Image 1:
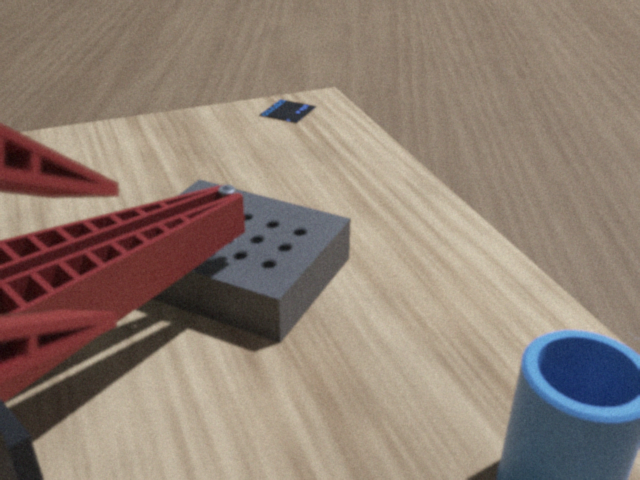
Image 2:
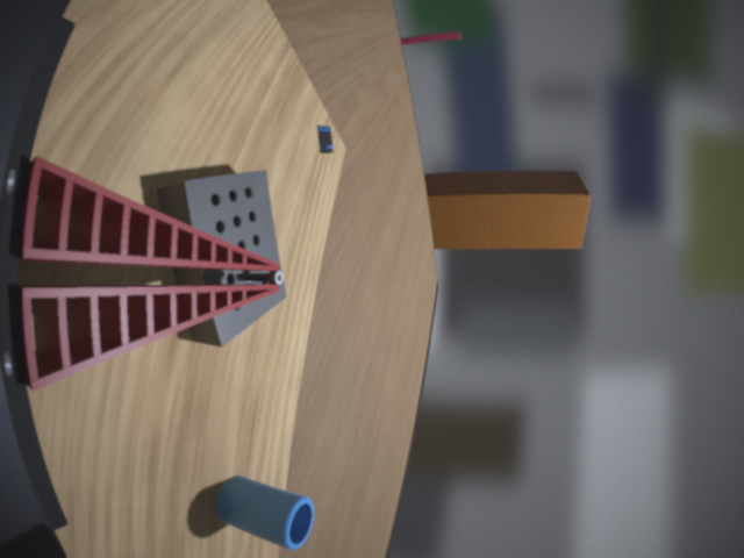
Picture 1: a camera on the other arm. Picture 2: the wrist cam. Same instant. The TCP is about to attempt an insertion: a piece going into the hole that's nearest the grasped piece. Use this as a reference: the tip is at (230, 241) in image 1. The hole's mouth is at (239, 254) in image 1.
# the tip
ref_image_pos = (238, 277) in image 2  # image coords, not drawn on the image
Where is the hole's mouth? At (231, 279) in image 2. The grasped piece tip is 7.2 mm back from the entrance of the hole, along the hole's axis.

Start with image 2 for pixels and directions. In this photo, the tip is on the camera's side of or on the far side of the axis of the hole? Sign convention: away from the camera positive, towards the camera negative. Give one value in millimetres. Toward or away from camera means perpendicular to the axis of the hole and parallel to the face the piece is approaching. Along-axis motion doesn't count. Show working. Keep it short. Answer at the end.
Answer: Image 2: tip at (238, 277), hole at (231, 279)
Image 1: tip at (230, 241), hole at (239, 254)
Let g be the gap along the axis, d the offset away from image 2's camera, and s the offset downward in image 2
s ≈ -1.0 mm
In image 2 it looks 3.4 mm out along the axis: 0.75 g + 0.66 d = 3.4
In image 1 it looks -2.9 mm across the axis (right is positive): 0.81 d + 0.59 s = -2.9
Solving: g = 7.0 mm, d = -2.9 mm
So: -2.9
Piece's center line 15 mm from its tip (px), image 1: (228, 206)
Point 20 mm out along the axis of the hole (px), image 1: (236, 209)
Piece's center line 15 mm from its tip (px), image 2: (264, 277)
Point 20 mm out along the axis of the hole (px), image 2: (264, 279)
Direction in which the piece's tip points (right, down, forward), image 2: [-0.95, 0.00, 0.31]
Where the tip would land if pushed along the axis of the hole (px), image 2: (227, 277)
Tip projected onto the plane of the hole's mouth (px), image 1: (231, 256)
